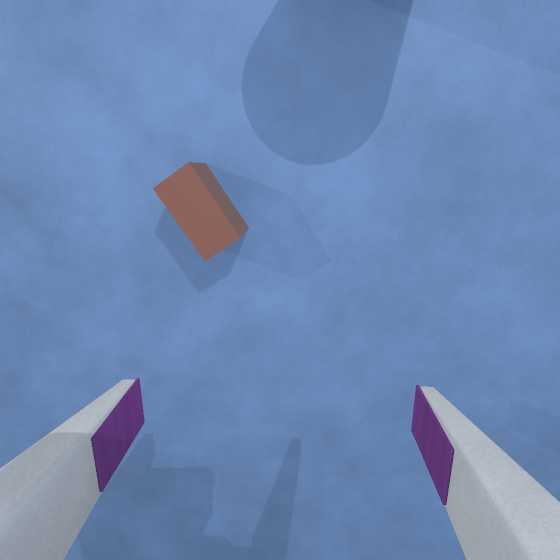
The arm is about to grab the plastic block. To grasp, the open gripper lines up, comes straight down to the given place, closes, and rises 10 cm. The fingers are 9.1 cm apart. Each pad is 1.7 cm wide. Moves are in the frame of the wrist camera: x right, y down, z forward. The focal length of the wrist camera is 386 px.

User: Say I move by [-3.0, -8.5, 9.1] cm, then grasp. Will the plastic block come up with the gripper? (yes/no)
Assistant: yes

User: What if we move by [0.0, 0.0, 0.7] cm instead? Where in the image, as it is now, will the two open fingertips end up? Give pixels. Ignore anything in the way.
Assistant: [149, 394] and [406, 401]

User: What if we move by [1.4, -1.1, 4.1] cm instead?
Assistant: [205, 347] and [412, 352]
